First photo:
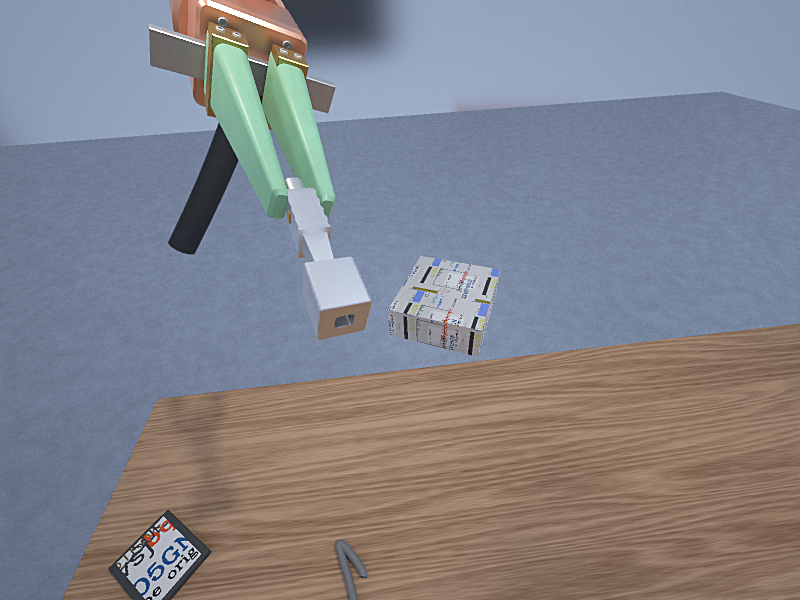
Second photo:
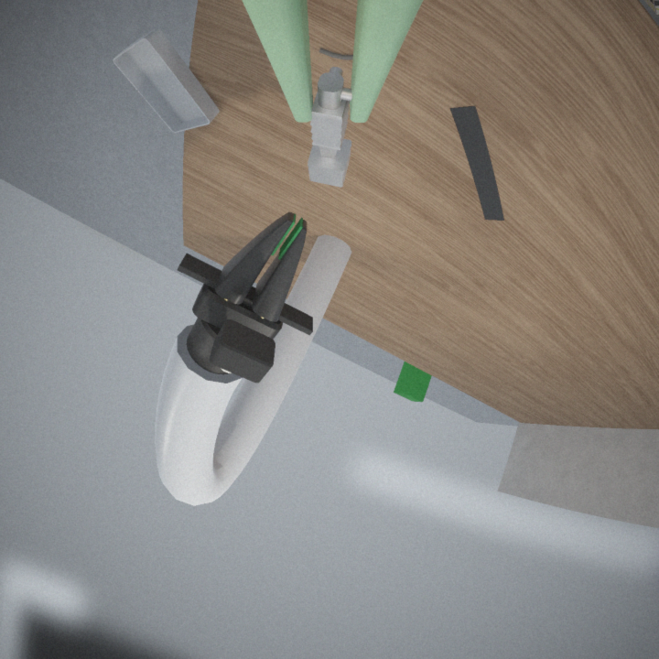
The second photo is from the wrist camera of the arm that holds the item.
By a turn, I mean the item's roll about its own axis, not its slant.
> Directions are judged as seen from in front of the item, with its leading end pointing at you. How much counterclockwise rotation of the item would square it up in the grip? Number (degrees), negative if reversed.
-13
